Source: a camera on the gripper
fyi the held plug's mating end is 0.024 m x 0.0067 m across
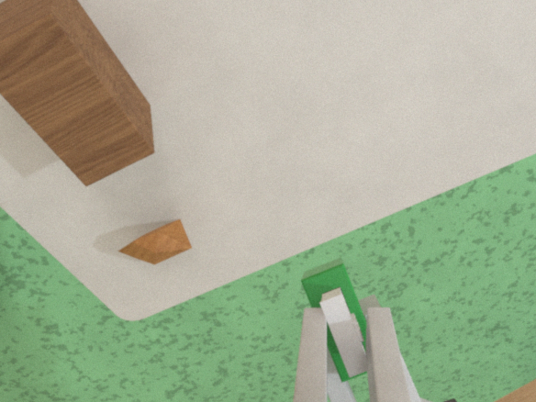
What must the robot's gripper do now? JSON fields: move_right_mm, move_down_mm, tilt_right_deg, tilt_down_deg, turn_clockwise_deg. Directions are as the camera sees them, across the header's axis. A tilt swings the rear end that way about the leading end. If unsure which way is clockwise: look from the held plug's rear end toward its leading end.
{"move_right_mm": 0.1, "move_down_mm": 0.2, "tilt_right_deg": 0, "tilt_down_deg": 0, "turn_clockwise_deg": 0}
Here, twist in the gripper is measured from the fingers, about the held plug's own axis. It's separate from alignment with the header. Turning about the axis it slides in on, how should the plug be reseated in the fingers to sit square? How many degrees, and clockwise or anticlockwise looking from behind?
21.0 degrees clockwise
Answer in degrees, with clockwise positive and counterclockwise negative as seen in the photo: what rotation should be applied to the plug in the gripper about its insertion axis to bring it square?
+21.0°
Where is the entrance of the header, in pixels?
(343, 321)
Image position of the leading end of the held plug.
(343, 321)
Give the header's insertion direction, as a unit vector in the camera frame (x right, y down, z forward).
[0.03, -0.15, 0.99]
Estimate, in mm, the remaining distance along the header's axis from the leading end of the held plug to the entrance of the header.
Unclear from nearly end-on: about 0 to 5 mm. A side view would settle it.
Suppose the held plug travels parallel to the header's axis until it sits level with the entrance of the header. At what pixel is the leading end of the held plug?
(343, 321)
